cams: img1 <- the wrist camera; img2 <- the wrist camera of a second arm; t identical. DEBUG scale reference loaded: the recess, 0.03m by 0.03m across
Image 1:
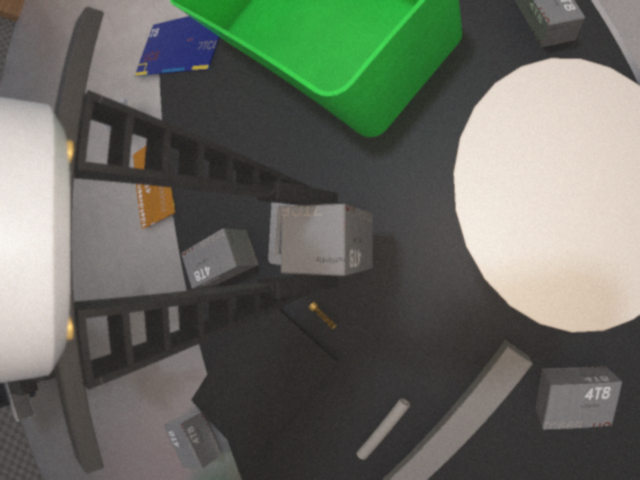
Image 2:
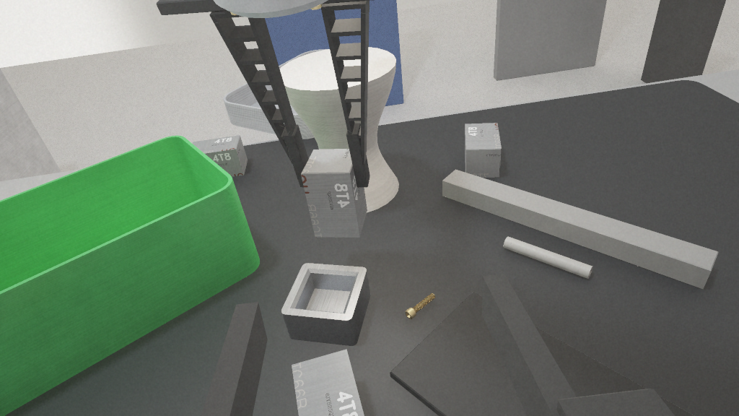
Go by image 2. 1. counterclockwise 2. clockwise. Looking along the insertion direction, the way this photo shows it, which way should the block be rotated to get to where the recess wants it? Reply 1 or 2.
2

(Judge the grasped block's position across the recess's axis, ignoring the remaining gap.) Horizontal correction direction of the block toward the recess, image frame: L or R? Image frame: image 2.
L

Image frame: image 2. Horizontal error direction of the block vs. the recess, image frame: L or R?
R

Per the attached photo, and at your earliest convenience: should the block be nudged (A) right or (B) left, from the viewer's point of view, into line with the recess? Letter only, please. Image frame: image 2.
B

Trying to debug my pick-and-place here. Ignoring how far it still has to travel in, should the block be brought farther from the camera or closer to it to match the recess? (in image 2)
Closer

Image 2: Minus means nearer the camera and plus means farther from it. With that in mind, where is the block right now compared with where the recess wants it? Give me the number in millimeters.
+35 mm

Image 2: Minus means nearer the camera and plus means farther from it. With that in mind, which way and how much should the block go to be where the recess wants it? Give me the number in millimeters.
-35 mm
